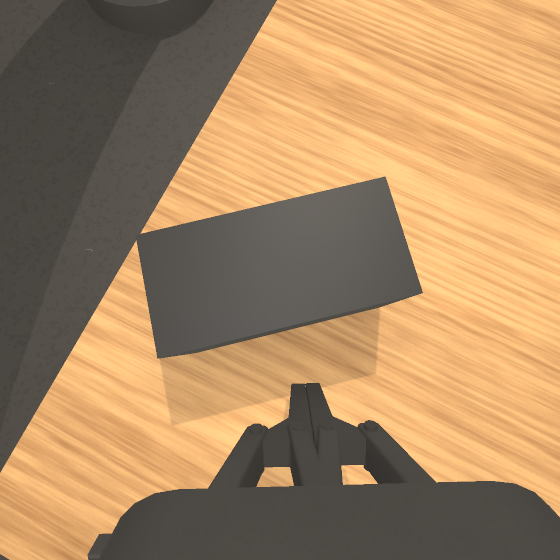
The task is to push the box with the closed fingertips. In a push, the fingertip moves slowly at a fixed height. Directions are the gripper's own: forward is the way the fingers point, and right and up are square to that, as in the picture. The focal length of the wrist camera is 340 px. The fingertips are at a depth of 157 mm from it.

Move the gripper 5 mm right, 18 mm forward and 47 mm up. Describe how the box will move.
It slides, and turns counterclockwise by about 20° (seen from above).

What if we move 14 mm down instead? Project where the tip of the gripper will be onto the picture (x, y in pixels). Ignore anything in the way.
(306, 420)

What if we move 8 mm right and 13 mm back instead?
(327, 408)
